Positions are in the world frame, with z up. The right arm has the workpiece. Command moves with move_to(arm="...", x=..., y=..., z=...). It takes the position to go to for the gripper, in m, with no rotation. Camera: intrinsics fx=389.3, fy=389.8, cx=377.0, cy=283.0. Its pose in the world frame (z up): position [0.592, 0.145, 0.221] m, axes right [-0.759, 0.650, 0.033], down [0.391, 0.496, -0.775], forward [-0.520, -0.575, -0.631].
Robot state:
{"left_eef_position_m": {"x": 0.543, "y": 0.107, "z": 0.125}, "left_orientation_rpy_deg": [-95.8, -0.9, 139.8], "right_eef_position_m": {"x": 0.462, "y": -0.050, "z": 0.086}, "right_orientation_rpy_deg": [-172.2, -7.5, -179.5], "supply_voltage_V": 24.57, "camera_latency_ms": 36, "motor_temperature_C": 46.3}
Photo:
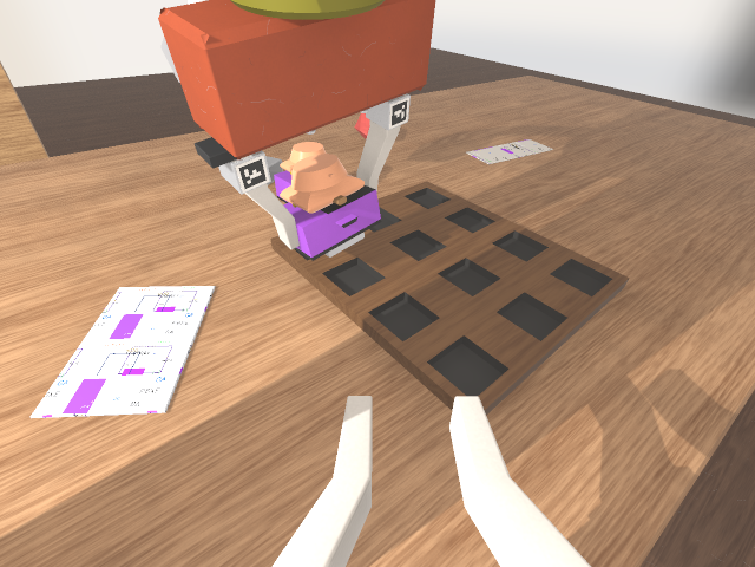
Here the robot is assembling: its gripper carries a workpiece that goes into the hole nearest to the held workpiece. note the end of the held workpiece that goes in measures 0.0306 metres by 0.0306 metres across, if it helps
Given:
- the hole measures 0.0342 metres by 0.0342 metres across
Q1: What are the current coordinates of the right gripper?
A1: {"x": 0.462, "y": -0.050, "z": 0.086}
